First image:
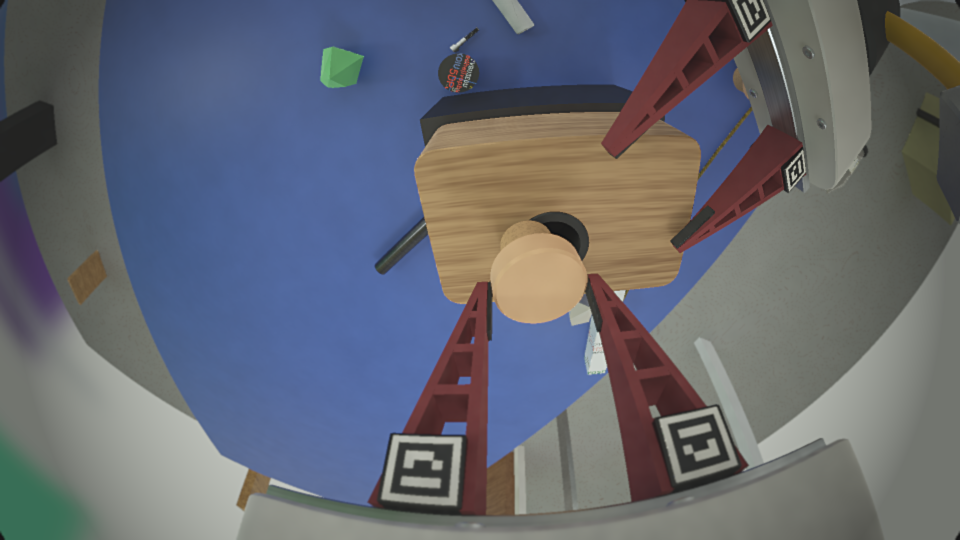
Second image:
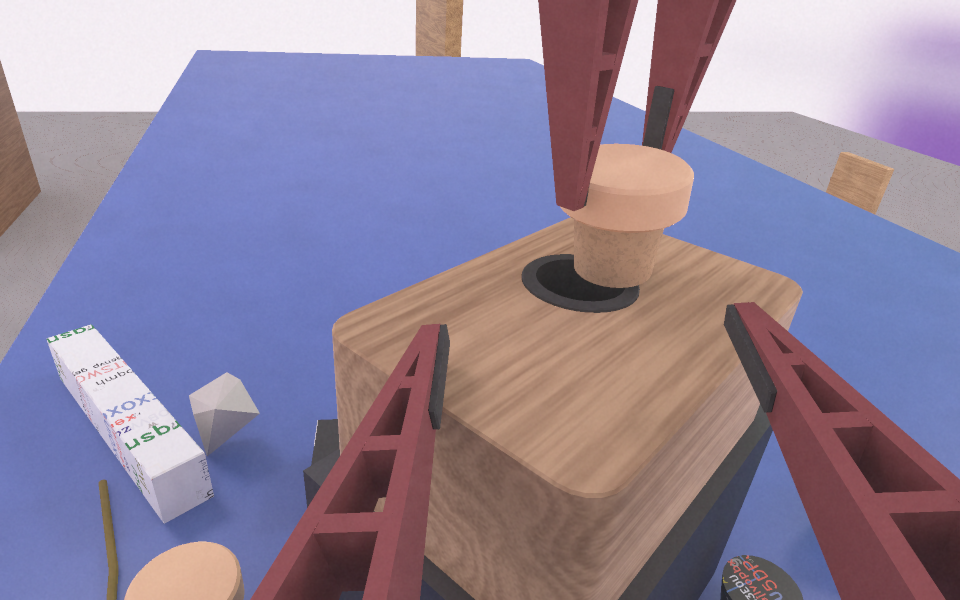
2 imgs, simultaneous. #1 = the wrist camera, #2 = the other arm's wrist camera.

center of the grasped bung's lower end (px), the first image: [526, 243]
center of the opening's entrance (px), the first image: [552, 246]
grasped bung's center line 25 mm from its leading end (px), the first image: [539, 282]
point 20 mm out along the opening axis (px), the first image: [559, 276]
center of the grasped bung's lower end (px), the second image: [612, 267]
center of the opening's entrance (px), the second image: [580, 278]
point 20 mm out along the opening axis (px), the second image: [592, 209]
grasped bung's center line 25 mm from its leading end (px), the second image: [623, 182]
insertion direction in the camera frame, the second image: [-0.07, 0.87, 0.50]
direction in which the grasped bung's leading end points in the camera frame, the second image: [0.01, 0.83, 0.56]
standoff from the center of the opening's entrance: 1 mm
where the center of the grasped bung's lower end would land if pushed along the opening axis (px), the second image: [611, 271]
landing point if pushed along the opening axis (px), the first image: [526, 242]
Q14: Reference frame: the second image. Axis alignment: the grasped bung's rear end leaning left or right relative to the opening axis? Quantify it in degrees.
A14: left, 3°
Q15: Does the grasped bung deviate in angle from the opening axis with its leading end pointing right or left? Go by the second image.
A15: right
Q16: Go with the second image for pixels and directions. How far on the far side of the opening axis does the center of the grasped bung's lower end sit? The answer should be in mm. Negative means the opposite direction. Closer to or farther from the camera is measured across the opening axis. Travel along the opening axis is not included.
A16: 8
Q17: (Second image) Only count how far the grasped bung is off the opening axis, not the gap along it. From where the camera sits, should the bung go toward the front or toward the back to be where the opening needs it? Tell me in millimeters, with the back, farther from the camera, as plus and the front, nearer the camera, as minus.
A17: -8 mm
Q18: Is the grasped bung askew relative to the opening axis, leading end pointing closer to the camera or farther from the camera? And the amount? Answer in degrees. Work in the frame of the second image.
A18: farther, 5°
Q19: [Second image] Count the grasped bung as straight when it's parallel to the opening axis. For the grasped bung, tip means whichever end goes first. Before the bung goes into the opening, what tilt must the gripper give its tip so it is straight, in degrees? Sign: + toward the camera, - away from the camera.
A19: +5°
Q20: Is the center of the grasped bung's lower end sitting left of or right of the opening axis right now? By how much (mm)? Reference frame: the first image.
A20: left, 10 mm
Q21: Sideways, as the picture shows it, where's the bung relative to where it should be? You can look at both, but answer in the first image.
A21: Too far left
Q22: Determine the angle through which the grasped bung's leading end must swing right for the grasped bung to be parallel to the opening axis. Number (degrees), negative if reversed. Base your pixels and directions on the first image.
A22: 6
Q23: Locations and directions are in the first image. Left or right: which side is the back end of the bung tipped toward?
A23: Right
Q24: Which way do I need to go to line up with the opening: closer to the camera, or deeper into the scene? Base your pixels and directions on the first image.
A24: Deeper into the scene.
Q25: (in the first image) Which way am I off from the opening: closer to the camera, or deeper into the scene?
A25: Closer to the camera.
